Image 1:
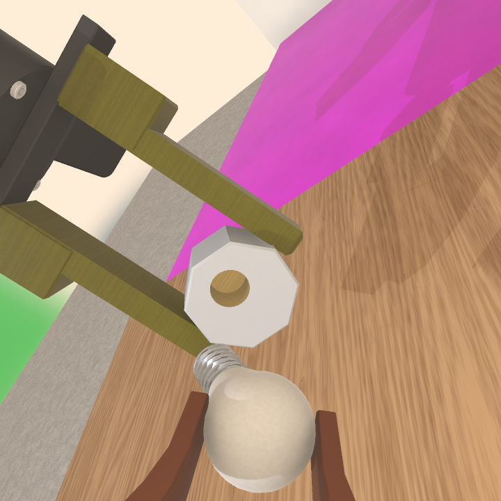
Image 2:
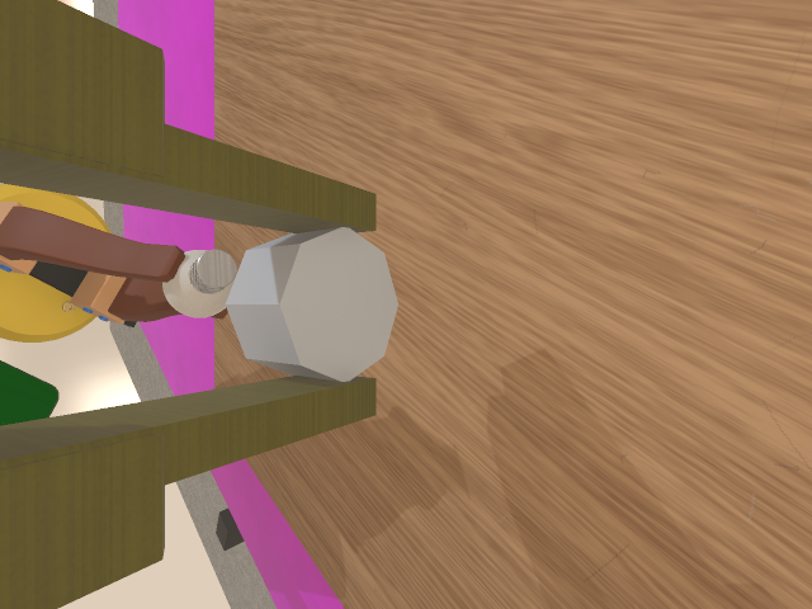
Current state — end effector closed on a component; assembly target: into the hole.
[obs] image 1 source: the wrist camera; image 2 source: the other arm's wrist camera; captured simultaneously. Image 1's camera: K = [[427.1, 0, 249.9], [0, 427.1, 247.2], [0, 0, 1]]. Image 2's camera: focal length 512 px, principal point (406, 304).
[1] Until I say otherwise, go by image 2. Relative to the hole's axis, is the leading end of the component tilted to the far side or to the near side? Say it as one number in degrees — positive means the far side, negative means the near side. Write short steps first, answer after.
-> Leading end at (217, 268)
30 mm back along its center line: (197, 286)
If it were straight, that would be at (171, 272)
The difference has a component of 23.6 px to the far side
At about 2.88 px/mm, that's 23.6 / 2.88 = 8.2 mm
Its tail end leans asin(8.2 / 30) = 16° that way, so its leading end points to the near side
So: -16

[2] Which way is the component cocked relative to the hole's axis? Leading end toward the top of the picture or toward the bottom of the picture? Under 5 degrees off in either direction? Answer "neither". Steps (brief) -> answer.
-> Leading end at (217, 268)
30 mm back along its center line: (197, 286)
If it were straight, that would be at (171, 272)
The difference has a component of 14.5 px toward the bottom of the picture
At about 2.95 px/mm, that's 14.5 / 2.95 = 4.9 mm
Its tail end leans asin(4.9 / 30) = 9° that way, so its leading end points toward the top of the picture
So: up

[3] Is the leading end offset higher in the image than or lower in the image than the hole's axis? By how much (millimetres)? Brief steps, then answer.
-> Leading end at (217, 268), hole at (272, 306)
Gap along the axis ≈ 27.6 mm
Pushed straight in, it lands at (272, 263)
Its miss has a component of 43.4 px toward the top of the picture
Scale that way ≈ 3.84 px/mm
Offset = 43.4 / 3.84 = 11.3 mm
So: higher, 11.3 mm
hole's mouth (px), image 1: (230, 288)
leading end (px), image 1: (214, 363)
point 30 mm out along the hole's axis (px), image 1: (239, 333)
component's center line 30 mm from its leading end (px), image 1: (268, 441)
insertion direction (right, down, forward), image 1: [-0.13, -0.28, 0.95]
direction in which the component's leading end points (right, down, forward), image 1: [-0.43, -0.29, 0.85]
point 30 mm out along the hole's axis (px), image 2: (213, 306)
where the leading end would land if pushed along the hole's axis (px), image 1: (210, 316)
